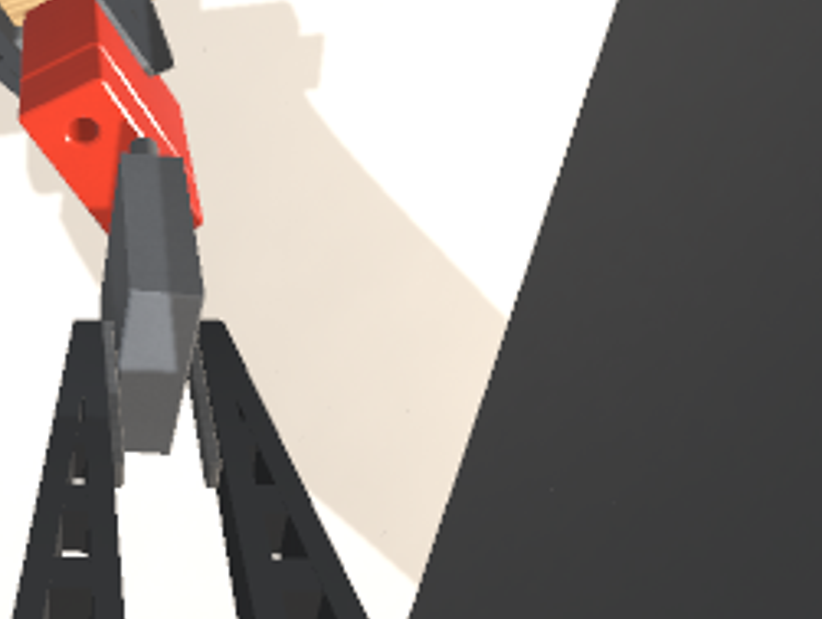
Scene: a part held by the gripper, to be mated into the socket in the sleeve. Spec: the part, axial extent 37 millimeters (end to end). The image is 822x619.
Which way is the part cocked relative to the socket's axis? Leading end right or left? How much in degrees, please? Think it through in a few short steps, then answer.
Leading end at (135, 193)
30 mm back along its center line: (147, 336)
If it were straight, that would be at (151, 335)
The difference has a component of 4.1 px left
At about 6.75 px/mm, that's 4.1 / 6.75 = 0.6 mm
Its tail end leans asin(0.6 / 30) = 1° that way, so its leading end points right
Final answer: 1° right

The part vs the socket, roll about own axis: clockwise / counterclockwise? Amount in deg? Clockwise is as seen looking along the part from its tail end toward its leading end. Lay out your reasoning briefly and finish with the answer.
Across its leading end, its midline runs from (122, 192) to (149, 194)
Matched to the socket, that would run from (123, 198) to (147, 188)
So it's rolled about 35° clockwise
Final answer: 35° clockwise

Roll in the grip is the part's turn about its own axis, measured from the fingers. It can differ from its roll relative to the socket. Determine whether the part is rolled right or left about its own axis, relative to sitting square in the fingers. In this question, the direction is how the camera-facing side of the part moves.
right

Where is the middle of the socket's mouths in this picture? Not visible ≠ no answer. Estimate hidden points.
(113, 174)

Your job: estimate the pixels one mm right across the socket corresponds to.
5.6

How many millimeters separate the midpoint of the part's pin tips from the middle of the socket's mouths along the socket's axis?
3.0 mm

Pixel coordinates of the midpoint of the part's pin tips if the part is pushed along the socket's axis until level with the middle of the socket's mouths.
(134, 182)
